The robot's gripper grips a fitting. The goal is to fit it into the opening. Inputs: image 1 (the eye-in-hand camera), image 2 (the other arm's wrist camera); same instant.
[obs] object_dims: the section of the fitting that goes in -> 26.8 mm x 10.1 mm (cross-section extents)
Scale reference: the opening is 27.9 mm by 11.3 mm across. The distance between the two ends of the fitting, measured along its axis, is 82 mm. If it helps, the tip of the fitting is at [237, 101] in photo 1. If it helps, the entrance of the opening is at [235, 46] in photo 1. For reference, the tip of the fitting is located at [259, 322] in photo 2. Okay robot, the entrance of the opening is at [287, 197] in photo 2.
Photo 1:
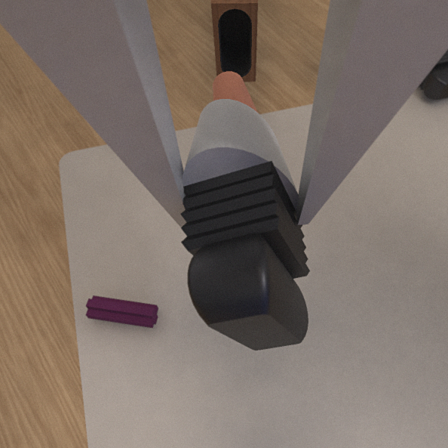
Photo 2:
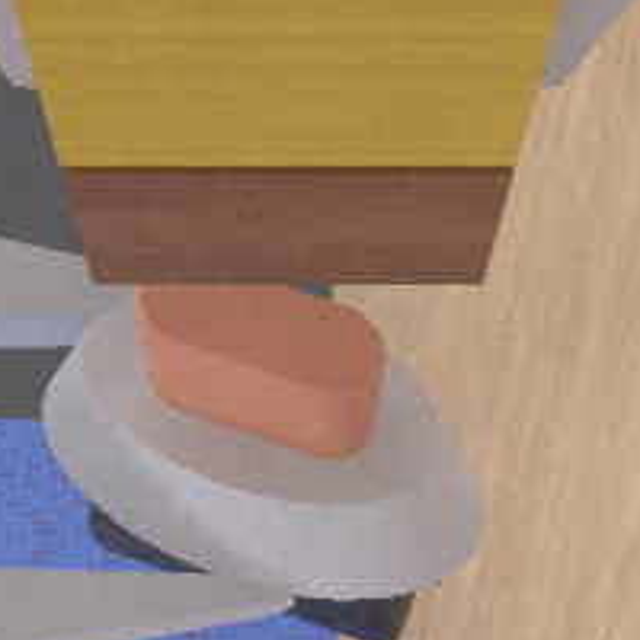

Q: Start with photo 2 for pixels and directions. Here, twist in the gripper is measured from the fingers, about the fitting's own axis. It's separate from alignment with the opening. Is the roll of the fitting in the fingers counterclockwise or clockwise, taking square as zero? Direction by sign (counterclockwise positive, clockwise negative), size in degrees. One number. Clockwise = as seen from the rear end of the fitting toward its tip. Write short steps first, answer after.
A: Across its tip, its midline runs from [145, 284] to [376, 361]
Square in the fingers, that would run from [136, 320] to [382, 324]
So it's rolled about 19° counterclockwise
=> 19
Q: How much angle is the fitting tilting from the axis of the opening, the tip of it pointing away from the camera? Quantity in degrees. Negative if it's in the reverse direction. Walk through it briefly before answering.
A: Tip at [259, 322]
50 mm back along its center line: [262, 478]
If it were straight, that would be at [265, 461]
The difference has a component of 17.1 px toward the camera
At about 7.47 px/mm, that's 17.1 / 7.47 = 2.3 mm
Its rear end leans asin(2.3 / 50) = 3° that way, so its tip points away from the camera
=> 3
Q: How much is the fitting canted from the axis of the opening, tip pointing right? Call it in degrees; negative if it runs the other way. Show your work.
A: Tip at [259, 322]
50 mm back along its center line: [262, 478]
If it were straight, that would be at [265, 461]
The difference has a component of 3.9 px left
At about 7.75 px/mm, that's 3.9 / 7.75 = 0.5 mm
Its rear end leans asin(0.5 / 50) = 1° that way, so its tip points right
=> 1
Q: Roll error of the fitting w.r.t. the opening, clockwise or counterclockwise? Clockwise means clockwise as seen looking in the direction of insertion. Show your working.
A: Across its tip, its midline runs from [145, 284] to [376, 361]
Matched to the opening, that would run from [136, 322] to [382, 323]
So it's rolled about 20° counterclockwise
=> Counterclockwise
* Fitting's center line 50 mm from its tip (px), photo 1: [249, 229]
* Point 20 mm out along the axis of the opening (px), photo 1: [237, 86]
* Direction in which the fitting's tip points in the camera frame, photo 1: [-0.09, -0.92, 0.39]
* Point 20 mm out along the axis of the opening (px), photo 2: [287, 286]
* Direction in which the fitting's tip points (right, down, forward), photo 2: [0.01, -0.40, -0.92]
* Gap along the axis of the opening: 30.1 mm
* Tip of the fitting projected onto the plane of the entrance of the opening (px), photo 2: [254, 196]
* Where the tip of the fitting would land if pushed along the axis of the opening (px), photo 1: [235, 39]
